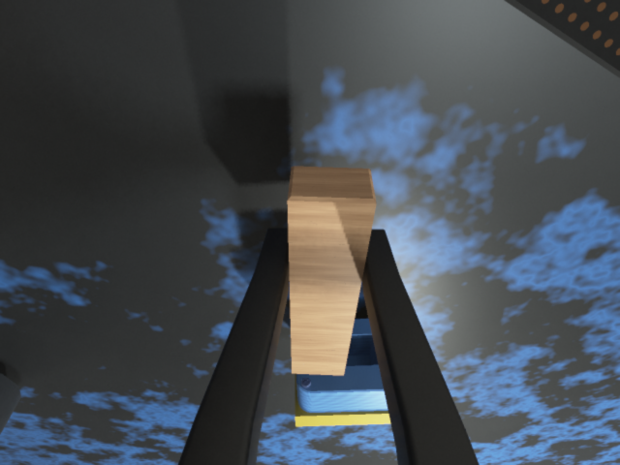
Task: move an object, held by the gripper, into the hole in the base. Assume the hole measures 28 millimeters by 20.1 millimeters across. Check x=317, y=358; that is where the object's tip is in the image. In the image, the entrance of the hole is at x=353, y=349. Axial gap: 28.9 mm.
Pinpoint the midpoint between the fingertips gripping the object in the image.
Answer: x=325, y=240
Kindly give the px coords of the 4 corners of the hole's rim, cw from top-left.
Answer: x=328, y=335, x=373, y=334, x=378, y=364, x=331, y=365
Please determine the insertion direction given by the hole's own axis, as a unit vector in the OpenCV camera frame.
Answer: [0.02, 0.74, 0.67]
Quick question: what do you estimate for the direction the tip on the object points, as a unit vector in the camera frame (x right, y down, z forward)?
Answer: [-0.02, 0.73, 0.69]
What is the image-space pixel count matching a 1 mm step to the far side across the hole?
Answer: 1.5
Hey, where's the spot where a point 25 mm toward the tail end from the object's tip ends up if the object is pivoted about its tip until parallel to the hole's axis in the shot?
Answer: x=318, y=331
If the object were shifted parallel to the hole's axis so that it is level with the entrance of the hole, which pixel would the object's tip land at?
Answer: x=317, y=385
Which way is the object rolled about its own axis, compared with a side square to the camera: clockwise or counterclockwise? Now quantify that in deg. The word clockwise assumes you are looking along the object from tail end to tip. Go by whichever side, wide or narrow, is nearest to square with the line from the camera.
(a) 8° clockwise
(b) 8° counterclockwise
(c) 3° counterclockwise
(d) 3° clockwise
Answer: c
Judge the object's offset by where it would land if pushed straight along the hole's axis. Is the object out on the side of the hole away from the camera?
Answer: No
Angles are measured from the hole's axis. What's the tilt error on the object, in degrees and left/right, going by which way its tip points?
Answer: 2° left
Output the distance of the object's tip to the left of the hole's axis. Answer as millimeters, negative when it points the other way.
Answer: 19.0
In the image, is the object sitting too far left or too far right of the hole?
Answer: Left
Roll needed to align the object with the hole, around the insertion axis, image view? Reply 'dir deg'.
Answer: ccw 3
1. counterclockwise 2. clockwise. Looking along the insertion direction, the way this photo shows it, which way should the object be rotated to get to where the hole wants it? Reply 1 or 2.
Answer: 1
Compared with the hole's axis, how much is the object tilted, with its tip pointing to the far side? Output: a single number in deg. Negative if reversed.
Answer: 1
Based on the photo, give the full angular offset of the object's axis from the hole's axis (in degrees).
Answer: 2°
